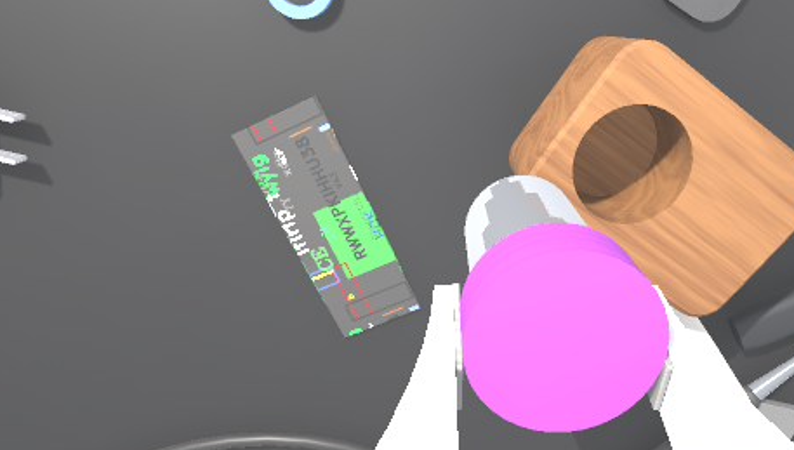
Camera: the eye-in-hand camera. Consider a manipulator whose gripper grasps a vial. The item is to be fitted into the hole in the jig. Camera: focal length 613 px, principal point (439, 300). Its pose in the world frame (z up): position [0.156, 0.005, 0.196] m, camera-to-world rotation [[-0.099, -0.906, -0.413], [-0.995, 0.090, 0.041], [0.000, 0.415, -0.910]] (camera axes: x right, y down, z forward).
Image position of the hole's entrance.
(632, 166)
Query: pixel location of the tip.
(519, 228)
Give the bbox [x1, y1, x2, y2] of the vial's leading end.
[470, 180, 568, 274]
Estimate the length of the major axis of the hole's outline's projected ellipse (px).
128 px
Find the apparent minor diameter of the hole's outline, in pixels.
111 px
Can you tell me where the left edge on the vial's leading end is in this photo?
(470, 228)
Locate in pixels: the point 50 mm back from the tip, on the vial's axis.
(551, 312)
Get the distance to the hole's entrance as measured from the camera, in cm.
16.6 cm
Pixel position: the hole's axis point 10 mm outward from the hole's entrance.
(644, 175)
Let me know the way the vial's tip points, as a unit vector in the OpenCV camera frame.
[0.00, -0.41, 0.91]
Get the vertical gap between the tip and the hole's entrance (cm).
0.39 cm
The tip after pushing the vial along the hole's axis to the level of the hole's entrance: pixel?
(517, 224)
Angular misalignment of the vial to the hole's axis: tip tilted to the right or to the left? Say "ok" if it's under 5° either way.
ok
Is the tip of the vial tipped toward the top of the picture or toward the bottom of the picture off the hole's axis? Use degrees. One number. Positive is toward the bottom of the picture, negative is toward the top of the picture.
0
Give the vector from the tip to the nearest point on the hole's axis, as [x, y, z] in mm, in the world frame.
[12.3, -29.6, 0.0]
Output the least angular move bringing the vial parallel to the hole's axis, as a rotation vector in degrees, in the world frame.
[0, 0, 0]
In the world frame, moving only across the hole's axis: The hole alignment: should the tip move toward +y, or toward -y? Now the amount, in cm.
-y, 2.96 cm
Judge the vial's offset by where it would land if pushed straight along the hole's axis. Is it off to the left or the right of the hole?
left
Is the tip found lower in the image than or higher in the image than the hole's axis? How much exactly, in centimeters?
lower, 1.52 cm
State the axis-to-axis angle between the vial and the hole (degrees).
0°
